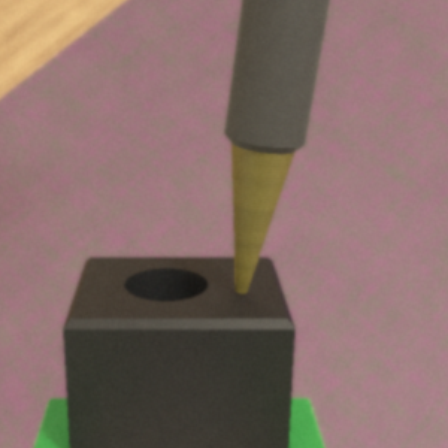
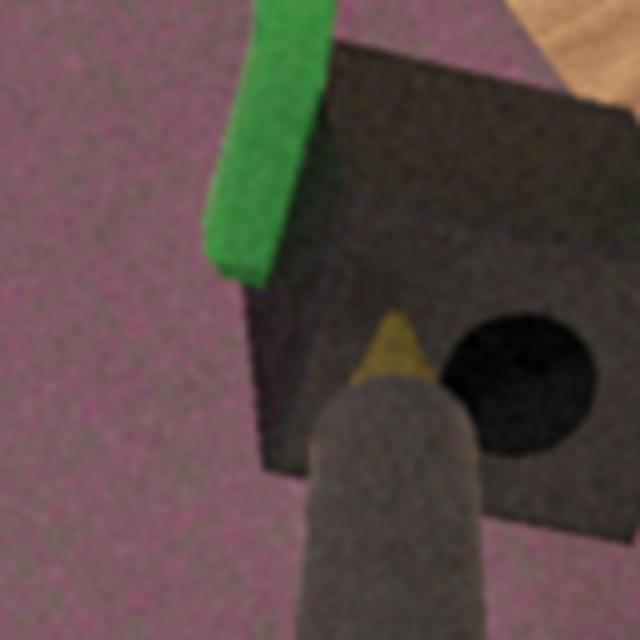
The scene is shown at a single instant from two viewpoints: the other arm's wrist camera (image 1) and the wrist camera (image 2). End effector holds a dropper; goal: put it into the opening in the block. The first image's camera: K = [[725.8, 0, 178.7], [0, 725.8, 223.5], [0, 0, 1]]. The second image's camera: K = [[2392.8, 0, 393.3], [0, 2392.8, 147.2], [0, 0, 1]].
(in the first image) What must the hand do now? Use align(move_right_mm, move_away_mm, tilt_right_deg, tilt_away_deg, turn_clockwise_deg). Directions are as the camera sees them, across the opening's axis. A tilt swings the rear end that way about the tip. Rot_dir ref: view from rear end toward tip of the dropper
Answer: align(-10.0, 2.5, -6, 0, 0)
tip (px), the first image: [241, 290]
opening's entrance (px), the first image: [166, 283]
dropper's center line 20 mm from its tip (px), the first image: [263, 142]
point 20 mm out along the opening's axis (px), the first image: [165, 138]
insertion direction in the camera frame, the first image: [0.00, 0.95, 0.32]
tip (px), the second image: [395, 322]
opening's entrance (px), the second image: [518, 385]
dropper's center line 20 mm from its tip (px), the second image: [393, 446]
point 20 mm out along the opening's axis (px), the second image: [566, 523]
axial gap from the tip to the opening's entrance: 0.2 mm
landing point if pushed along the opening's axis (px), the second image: [395, 320]
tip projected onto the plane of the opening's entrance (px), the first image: [241, 292]
